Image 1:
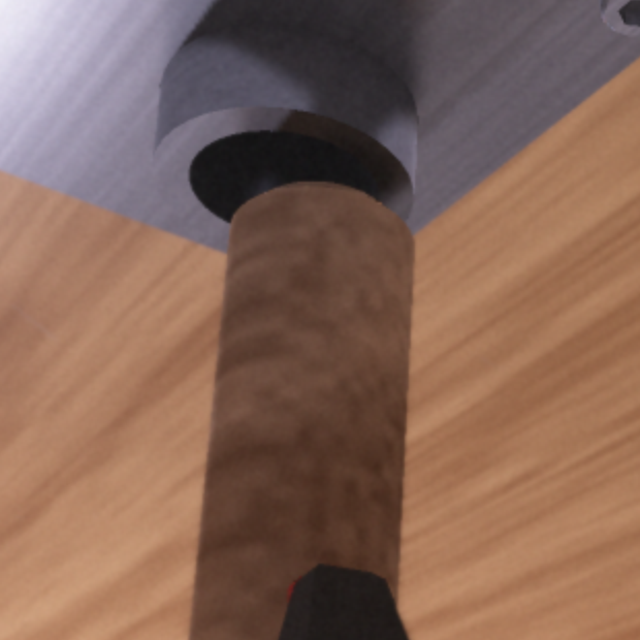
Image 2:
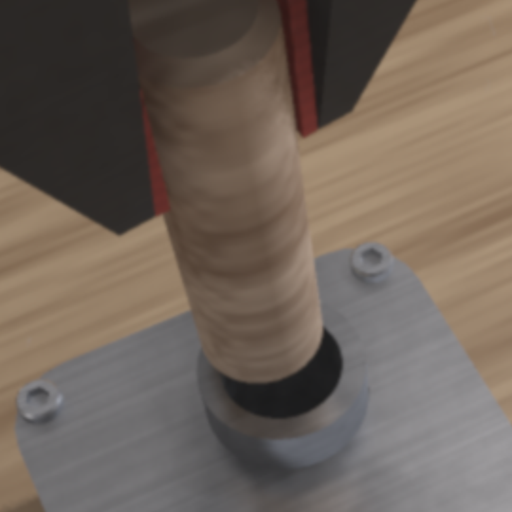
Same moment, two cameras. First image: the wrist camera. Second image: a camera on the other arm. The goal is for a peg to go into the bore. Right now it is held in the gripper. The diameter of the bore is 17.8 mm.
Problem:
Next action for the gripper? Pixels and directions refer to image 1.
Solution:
Move the peg 3.9 mm to the left and 1.0 mm nearer to the camera. Then guide it straight in.
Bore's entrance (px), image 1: (285, 188)
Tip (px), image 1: (324, 223)
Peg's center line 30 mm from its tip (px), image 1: (303, 511)
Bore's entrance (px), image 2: (281, 365)
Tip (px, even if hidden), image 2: (262, 336)
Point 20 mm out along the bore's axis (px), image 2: (267, 284)
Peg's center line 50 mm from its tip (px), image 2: (210, 93)
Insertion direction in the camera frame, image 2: [0.01, 0.46, 0.89]
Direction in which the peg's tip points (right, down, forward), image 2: [0.01, 0.44, 0.90]
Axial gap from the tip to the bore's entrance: 2.7 mm
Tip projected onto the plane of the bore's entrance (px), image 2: (264, 347)
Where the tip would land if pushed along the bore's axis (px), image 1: (326, 199)
